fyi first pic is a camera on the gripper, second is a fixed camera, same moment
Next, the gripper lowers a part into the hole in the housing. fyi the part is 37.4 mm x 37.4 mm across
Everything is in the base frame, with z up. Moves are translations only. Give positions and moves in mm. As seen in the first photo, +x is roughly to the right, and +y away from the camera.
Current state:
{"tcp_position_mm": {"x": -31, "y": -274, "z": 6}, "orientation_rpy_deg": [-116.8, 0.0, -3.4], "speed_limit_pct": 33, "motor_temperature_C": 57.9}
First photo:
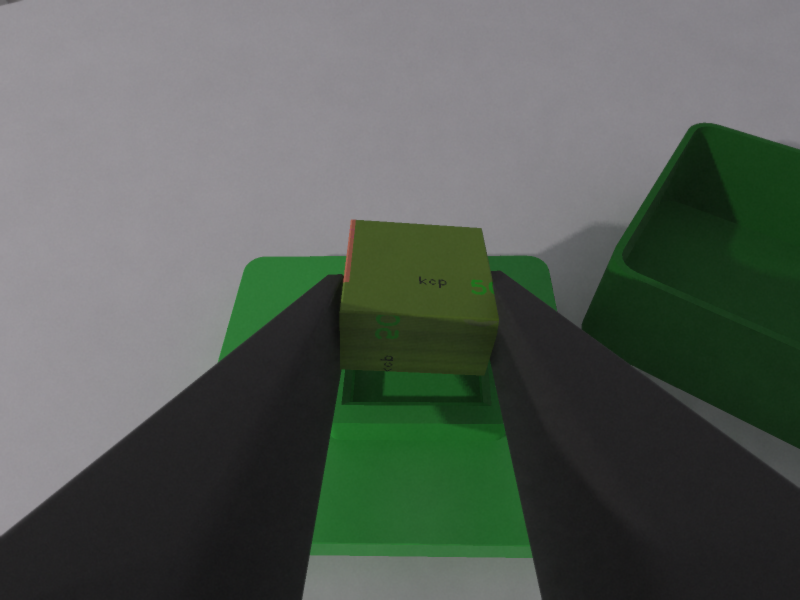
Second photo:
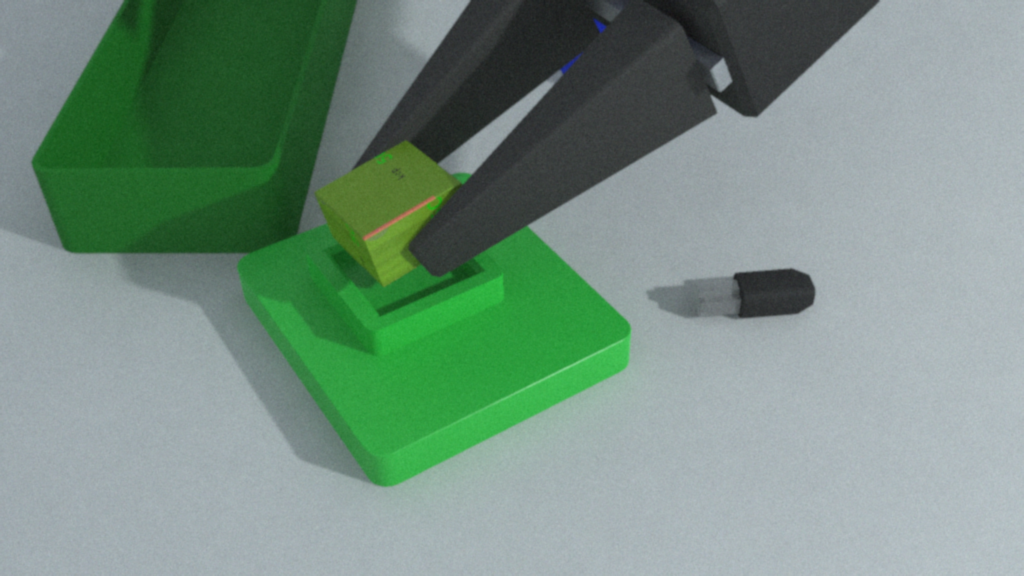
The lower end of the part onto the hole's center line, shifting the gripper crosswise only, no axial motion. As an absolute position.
{"x": -30, "y": -273, "z": 6}

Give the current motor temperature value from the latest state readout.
57.9 C
